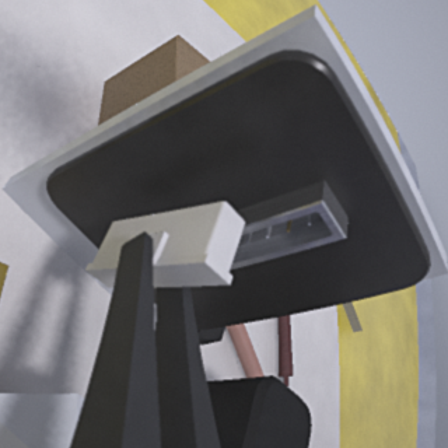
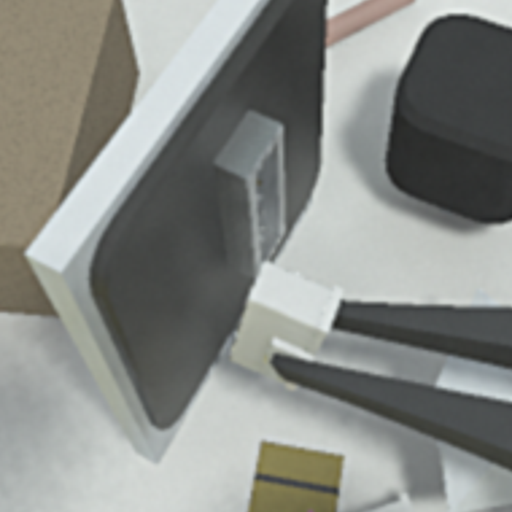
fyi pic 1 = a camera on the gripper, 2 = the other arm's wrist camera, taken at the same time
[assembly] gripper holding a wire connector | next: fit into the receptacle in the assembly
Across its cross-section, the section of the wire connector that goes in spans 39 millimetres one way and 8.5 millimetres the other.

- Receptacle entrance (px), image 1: (256, 244)
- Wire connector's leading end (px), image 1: (173, 222)
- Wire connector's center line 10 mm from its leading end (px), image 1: (158, 256)
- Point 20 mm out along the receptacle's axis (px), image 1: (239, 309)
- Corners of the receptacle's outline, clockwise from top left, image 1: (187, 251), (317, 211), (333, 235), (205, 270)
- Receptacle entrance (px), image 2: (269, 208)
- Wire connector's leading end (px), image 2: (245, 313)
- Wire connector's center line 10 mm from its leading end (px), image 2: (290, 333)
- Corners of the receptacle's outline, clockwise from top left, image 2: (277, 140), (280, 235), (261, 267), (255, 176)
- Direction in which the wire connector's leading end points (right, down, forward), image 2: [-0.92, -0.38, 0.07]
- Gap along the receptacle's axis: 4 mm
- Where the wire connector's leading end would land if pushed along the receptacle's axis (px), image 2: (229, 305)
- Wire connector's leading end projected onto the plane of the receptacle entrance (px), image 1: (177, 212)
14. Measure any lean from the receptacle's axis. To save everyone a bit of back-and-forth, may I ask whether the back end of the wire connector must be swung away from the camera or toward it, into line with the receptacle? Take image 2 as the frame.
Toward
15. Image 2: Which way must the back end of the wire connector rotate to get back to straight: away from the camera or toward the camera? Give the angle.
Toward the camera, 11°
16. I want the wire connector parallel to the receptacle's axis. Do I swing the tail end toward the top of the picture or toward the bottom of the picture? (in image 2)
Down
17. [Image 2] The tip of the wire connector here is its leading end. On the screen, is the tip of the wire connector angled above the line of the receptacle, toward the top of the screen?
No
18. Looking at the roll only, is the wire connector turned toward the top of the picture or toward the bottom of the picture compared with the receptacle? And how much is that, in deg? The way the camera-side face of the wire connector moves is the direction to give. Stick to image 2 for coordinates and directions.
1° up
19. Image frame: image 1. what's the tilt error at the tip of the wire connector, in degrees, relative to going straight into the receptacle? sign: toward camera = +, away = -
+11°
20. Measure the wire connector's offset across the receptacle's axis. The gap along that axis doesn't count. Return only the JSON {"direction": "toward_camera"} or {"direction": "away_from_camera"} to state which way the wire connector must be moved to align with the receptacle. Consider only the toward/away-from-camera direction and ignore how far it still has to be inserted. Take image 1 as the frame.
{"direction": "away_from_camera"}
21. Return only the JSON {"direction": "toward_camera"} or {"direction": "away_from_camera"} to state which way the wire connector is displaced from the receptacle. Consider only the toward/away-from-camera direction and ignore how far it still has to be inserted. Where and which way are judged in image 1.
{"direction": "toward_camera"}
